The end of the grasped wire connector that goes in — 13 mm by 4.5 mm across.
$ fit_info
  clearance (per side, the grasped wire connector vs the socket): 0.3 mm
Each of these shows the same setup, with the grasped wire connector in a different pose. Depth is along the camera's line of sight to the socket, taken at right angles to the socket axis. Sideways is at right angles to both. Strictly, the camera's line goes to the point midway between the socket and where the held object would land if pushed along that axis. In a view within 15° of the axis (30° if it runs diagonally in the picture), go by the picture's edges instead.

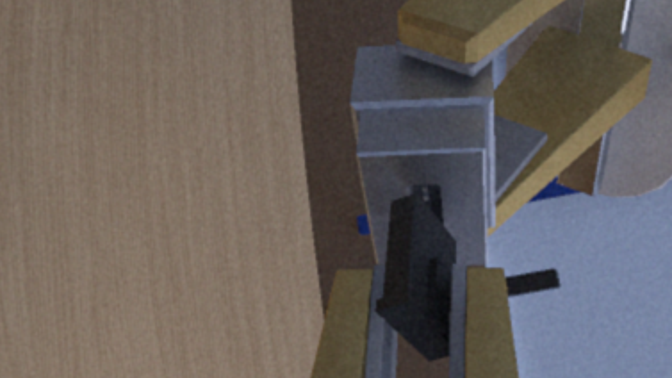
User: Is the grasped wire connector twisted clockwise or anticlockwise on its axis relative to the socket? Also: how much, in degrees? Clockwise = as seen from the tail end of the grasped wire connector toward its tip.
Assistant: 25 degrees anticlockwise
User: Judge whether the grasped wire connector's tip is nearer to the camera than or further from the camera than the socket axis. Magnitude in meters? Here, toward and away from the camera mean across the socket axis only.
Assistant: 0.002 m nearer
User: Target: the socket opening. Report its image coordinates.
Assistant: (426, 214)
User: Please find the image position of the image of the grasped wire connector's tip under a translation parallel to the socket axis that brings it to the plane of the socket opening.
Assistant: (425, 204)

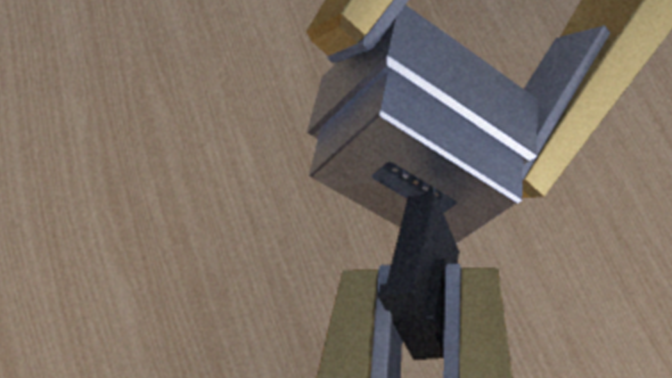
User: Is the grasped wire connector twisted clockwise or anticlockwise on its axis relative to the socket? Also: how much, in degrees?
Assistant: 33 degrees clockwise
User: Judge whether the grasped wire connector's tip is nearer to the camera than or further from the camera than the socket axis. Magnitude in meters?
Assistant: 0.002 m further
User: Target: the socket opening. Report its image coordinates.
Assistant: (414, 189)
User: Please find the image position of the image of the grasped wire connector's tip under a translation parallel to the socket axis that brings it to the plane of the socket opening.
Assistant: (436, 202)

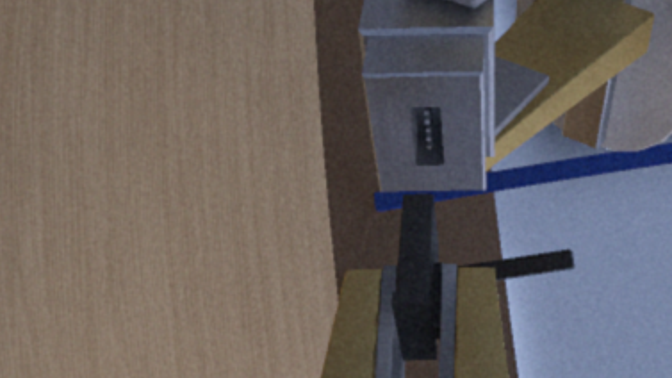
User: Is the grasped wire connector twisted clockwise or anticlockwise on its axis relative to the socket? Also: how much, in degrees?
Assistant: 0 degrees
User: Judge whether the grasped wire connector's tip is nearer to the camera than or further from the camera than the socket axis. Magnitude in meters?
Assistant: 0.000 m
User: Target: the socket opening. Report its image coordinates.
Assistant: (427, 137)
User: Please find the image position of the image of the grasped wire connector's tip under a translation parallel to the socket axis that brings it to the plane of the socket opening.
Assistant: (427, 137)

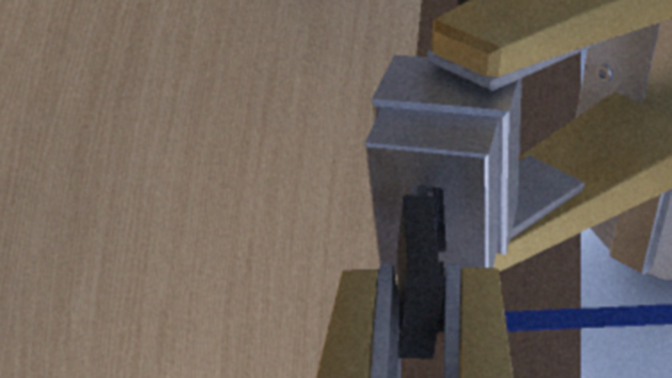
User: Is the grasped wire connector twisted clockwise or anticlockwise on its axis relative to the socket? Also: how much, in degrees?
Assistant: 9 degrees clockwise
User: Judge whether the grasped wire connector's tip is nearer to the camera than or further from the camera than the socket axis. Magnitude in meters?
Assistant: 0.001 m nearer
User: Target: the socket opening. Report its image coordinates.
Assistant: (429, 219)
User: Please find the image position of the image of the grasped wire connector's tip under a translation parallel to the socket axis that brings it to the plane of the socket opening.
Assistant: (419, 211)

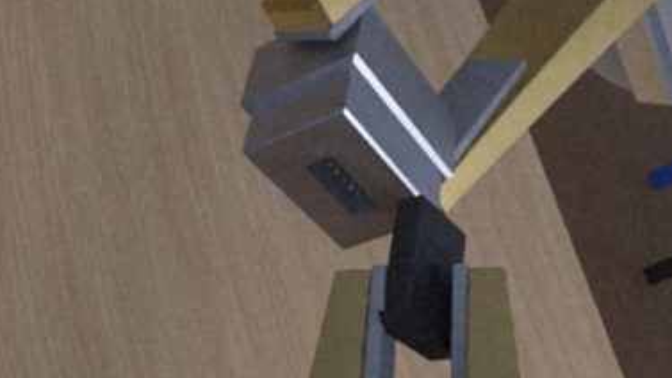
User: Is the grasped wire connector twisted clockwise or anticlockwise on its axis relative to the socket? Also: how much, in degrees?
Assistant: 1 degree anticlockwise
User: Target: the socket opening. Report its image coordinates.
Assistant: (343, 187)
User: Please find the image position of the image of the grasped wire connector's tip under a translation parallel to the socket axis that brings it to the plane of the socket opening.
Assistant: (434, 189)
